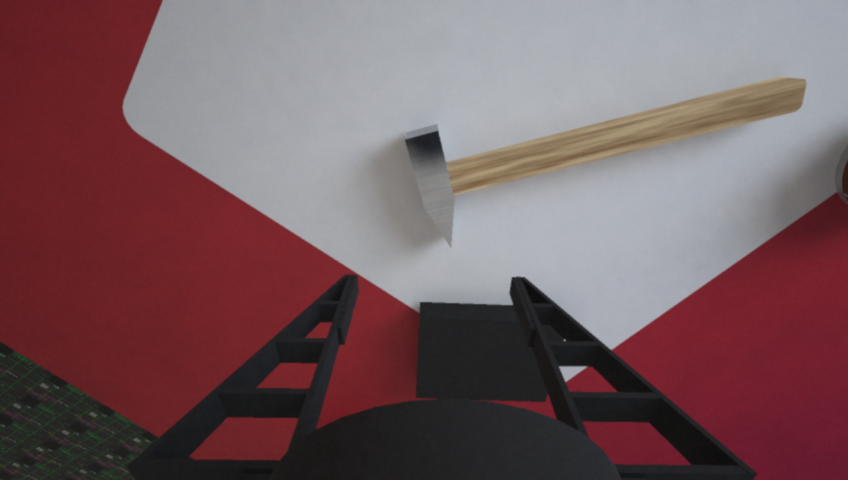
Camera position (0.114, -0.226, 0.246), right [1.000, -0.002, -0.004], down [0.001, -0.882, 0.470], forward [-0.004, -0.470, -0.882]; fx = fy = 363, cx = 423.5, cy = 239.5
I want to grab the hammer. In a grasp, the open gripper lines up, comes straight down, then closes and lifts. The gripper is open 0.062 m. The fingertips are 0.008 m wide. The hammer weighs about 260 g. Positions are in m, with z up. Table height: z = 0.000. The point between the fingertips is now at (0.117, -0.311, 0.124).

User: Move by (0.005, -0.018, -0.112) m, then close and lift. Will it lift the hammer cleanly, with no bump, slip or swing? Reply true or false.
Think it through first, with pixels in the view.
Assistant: Open fingertips: (393, 212) and (481, 213)
Their height above the table: 0.012 m
Way in: clear.
The fingers overlap it by 0.009 m from their tips.
Width at the pads: 0.016 m
Once gripped, the pads press on it about 15° from head-on.
Weight: about 260 g
Center of mass: (459, 173), 0.030 m horizontally from the middle of where it's gripped
The pads can hold that.
Answer: true
